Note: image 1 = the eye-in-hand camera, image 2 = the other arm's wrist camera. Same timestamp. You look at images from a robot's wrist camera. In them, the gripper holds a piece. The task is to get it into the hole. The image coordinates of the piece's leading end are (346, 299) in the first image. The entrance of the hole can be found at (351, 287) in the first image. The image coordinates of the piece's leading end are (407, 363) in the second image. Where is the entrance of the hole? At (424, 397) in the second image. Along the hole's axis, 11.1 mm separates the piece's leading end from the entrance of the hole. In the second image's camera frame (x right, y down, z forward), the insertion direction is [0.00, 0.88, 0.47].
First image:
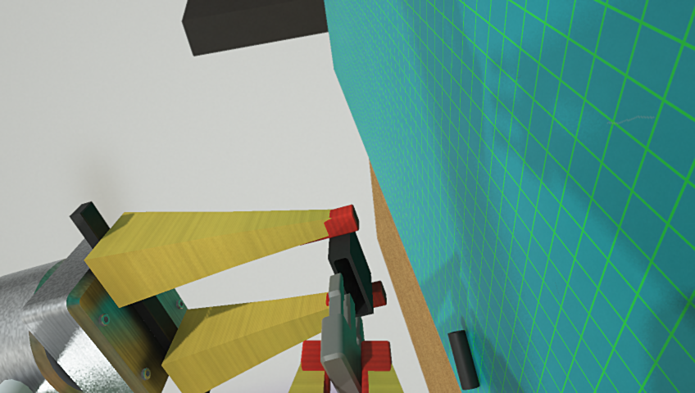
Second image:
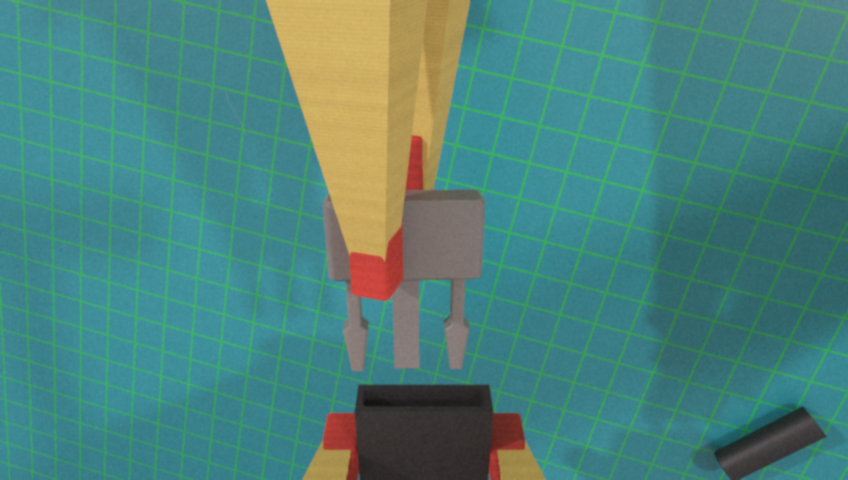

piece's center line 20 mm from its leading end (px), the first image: (347, 338)
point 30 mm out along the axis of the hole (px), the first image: (352, 344)
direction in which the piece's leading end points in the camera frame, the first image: [-0.02, -0.48, 0.88]
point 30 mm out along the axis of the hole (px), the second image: (424, 292)
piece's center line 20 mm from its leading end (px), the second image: (405, 289)
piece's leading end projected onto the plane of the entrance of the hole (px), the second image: (407, 400)
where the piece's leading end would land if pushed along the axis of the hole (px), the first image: (346, 280)
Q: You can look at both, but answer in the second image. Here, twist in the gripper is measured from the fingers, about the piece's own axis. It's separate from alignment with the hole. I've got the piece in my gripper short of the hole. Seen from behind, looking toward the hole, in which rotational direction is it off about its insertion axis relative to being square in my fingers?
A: Counter-clockwise
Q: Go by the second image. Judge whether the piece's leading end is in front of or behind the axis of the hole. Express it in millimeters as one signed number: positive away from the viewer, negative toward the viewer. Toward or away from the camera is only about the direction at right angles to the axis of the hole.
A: -0.7
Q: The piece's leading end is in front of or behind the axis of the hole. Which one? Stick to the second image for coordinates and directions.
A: in front
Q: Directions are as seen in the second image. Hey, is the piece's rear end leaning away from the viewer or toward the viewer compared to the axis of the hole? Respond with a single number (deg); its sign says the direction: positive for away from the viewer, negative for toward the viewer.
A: 1
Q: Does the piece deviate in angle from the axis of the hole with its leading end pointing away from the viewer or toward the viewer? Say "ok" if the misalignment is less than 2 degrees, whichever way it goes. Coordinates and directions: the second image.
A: ok
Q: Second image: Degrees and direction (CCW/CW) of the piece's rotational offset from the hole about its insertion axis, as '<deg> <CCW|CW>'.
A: 2 CCW
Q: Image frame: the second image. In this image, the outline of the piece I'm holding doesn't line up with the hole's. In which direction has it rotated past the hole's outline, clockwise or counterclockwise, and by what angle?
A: Counterclockwise, 2°.
